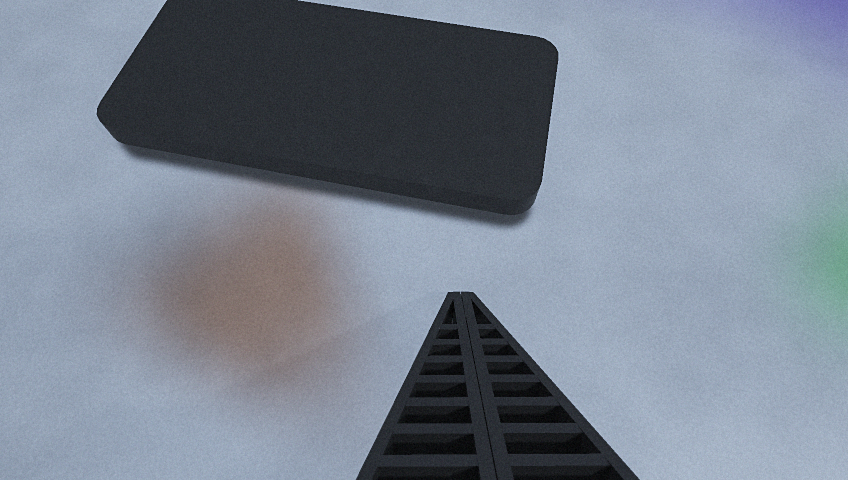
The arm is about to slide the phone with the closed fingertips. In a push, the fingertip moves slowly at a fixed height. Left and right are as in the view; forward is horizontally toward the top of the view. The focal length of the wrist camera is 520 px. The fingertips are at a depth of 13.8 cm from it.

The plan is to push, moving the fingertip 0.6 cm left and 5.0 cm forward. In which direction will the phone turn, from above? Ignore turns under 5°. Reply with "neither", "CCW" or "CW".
CCW

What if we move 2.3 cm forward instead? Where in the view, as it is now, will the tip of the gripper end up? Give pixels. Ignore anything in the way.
[457, 224]

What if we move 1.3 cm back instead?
[462, 348]

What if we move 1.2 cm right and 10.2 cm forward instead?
[485, 30]

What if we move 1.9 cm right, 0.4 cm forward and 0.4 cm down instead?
[528, 290]
